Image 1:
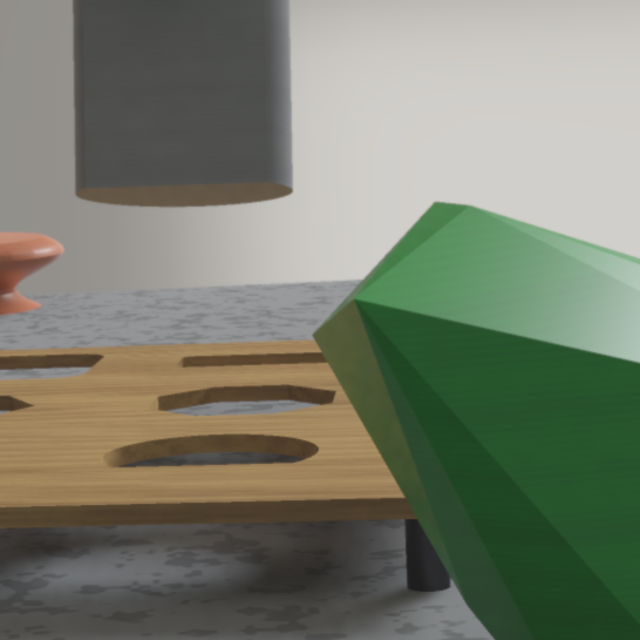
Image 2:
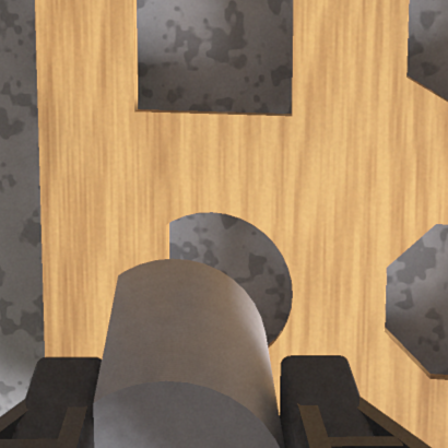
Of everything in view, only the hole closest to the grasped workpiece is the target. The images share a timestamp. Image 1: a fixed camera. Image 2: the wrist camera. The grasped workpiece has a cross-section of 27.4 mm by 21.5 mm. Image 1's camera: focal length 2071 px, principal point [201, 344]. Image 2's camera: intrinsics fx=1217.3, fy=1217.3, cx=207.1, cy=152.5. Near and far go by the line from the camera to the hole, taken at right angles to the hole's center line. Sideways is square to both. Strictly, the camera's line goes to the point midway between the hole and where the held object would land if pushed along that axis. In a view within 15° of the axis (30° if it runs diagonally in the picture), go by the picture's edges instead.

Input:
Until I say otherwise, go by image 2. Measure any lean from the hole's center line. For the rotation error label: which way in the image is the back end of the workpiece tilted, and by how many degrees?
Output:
Right, 10°

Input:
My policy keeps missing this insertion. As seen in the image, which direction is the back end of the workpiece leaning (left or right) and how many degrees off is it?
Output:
Right, 10 degrees

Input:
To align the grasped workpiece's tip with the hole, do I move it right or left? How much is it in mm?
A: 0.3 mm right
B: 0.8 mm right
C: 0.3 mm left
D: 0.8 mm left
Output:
B

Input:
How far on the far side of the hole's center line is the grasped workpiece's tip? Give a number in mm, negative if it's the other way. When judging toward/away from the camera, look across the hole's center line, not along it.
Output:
-1.4

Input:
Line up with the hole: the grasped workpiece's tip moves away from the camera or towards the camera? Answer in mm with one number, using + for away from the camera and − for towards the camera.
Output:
1.4
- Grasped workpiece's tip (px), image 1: [184, 193]
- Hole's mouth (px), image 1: [209, 453]
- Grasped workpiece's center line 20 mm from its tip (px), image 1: [181, 35]
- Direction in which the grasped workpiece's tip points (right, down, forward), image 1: [0.02, 1.00, -0.06]
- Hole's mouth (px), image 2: [212, 290]
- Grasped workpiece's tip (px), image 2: [172, 348]
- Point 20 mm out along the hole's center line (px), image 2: [190, 329]
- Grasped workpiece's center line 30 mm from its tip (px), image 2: [169, 438]
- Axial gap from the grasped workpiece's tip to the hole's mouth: 33.1 mm
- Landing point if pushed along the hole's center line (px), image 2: [211, 281]
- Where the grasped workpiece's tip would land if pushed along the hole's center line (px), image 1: [197, 453]

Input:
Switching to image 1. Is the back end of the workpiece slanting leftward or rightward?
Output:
It slants rightward.
